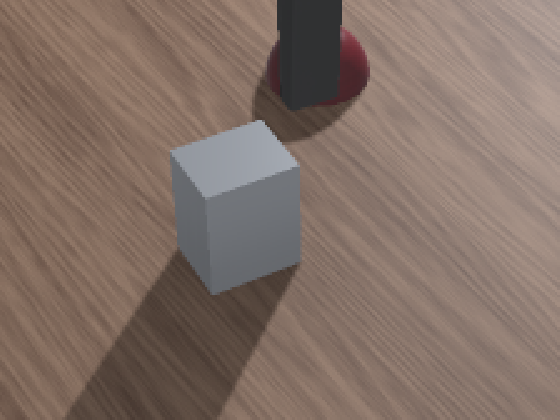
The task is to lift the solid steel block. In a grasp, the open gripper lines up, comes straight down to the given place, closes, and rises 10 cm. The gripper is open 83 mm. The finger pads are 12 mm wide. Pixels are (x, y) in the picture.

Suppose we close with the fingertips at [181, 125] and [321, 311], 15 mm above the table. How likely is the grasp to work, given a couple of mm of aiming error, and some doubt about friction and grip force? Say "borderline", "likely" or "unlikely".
likely
